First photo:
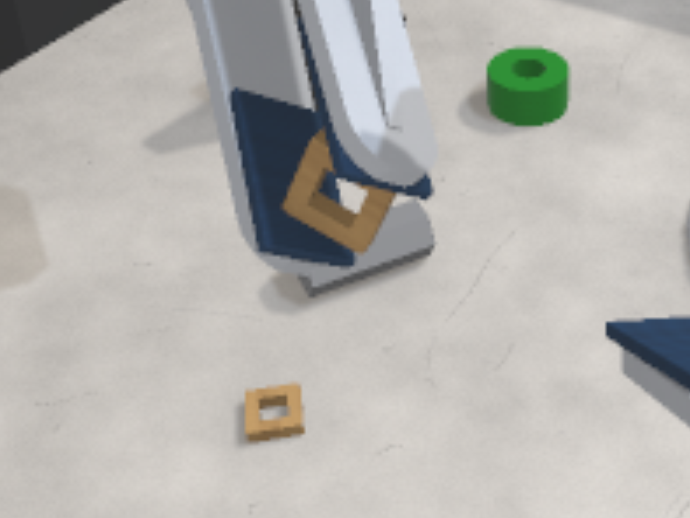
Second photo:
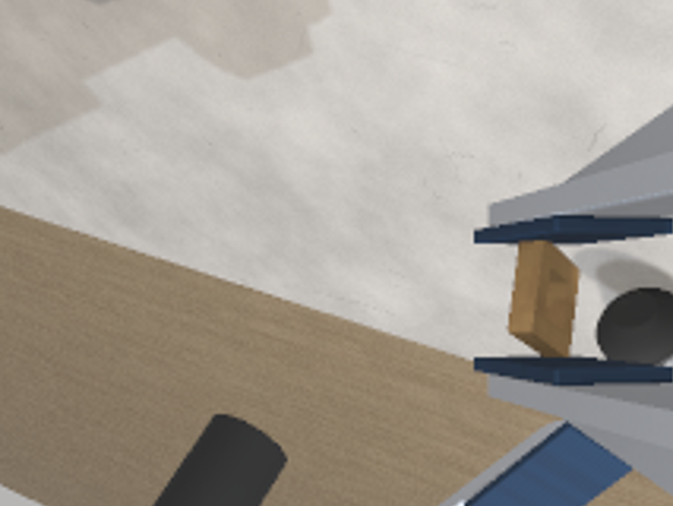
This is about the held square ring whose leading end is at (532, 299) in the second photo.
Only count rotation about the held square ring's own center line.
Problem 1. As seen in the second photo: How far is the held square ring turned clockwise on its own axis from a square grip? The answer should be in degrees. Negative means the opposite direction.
17.9
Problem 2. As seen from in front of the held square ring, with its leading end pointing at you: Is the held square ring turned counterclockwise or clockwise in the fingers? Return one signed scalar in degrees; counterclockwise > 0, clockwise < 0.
17.9
